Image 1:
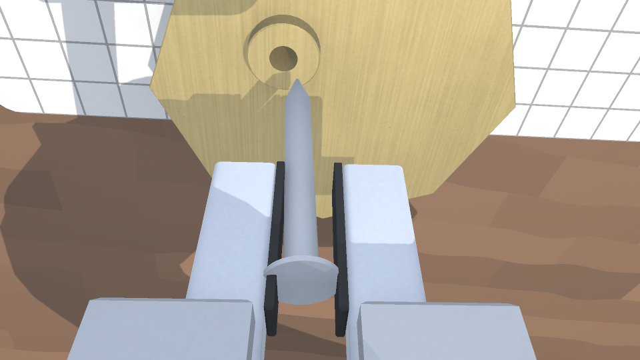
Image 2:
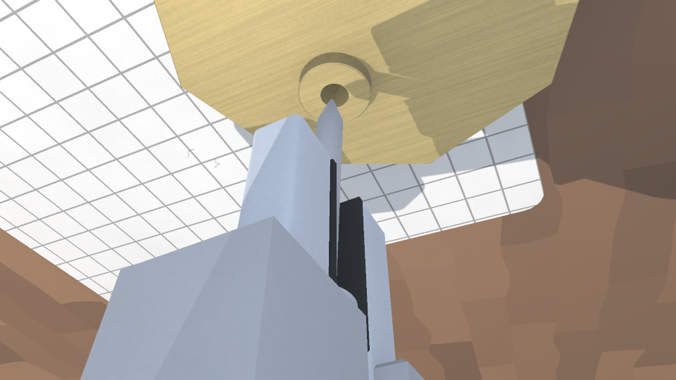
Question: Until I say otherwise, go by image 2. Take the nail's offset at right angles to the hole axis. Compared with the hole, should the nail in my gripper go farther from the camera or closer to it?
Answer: It should go farther from the camera.
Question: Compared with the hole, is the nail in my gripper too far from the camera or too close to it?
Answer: It's too close to the camera.
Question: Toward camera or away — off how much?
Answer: 4 mm toward the camera.
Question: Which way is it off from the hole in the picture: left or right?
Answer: Left
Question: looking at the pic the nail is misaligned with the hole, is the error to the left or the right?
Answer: to the left
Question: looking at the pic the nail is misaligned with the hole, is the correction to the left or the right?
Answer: to the right
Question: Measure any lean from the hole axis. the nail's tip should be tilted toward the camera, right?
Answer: yes
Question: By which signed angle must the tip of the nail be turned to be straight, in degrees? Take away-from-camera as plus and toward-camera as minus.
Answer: -2°
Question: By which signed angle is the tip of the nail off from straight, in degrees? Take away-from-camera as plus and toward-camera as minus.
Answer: +2°
